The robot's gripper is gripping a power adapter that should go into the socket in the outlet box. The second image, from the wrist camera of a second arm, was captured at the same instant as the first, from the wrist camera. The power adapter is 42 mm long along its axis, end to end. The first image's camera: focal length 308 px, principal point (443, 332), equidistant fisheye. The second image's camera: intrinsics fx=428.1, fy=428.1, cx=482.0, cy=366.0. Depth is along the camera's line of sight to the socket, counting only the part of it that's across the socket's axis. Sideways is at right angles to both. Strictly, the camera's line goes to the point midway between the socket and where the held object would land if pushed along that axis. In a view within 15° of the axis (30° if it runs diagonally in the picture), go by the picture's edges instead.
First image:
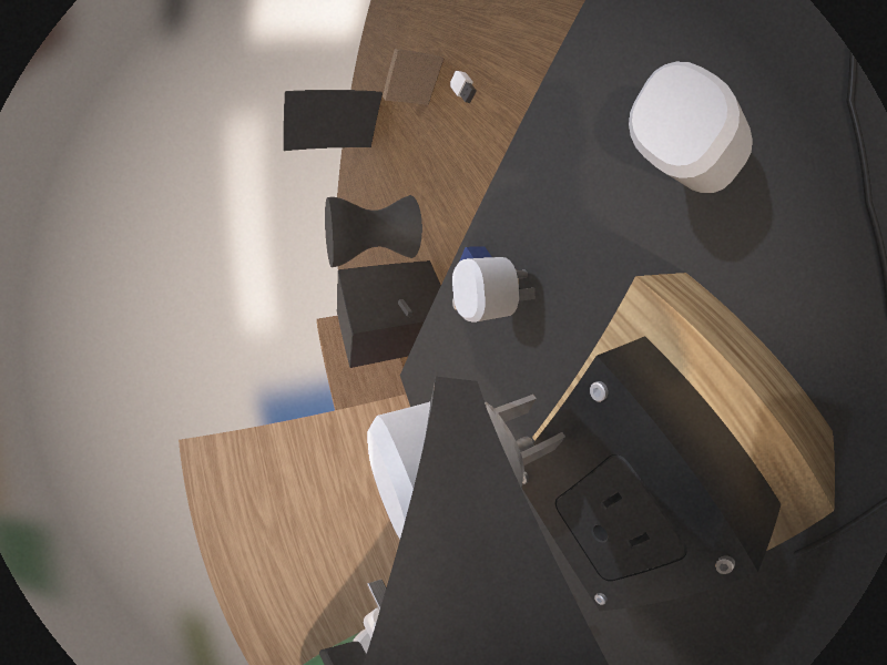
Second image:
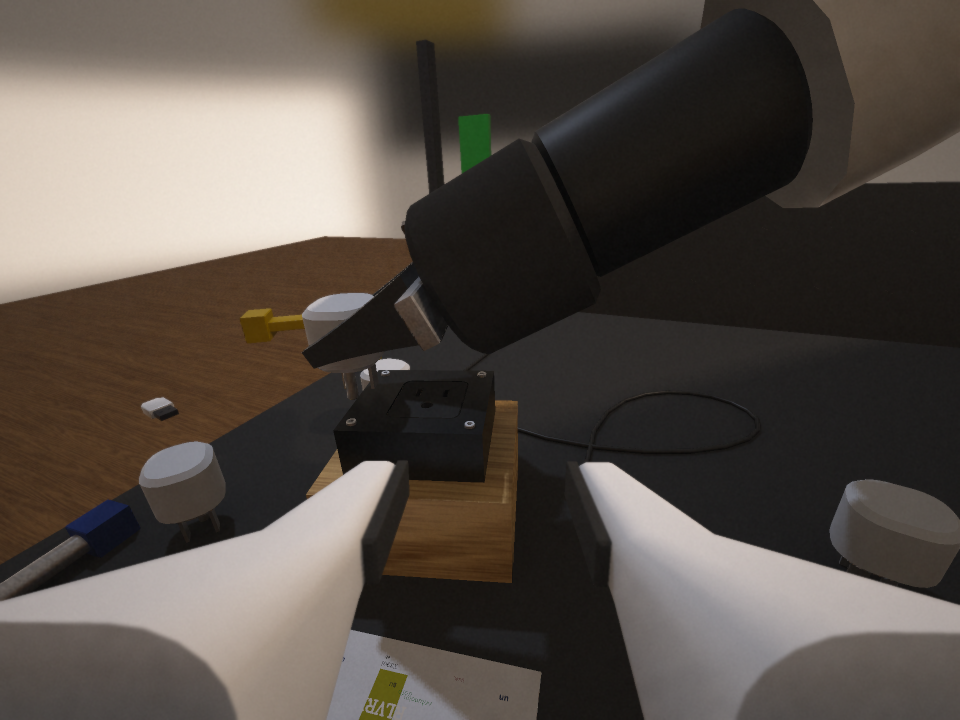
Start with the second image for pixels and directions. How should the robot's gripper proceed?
Move the power adapter 30.7 mm right and 11.7 mm closer to the camera. Then guide it straight in.
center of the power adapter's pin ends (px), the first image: (537, 432)
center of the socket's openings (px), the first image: (612, 527)
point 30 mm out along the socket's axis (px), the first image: (515, 597)
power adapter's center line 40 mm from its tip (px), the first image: (393, 487)
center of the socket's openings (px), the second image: (429, 398)
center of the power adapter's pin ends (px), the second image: (358, 391)
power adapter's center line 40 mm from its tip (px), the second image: (342, 306)
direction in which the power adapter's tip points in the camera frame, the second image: [0.04, 0.91, 0.42]
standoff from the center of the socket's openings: 2.6 mm
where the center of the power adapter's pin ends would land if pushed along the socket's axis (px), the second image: (359, 396)
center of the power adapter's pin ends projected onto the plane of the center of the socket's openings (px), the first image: (544, 429)
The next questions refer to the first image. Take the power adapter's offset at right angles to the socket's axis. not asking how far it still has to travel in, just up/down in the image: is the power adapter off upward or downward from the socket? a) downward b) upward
b
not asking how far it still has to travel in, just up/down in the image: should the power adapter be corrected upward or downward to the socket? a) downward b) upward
a
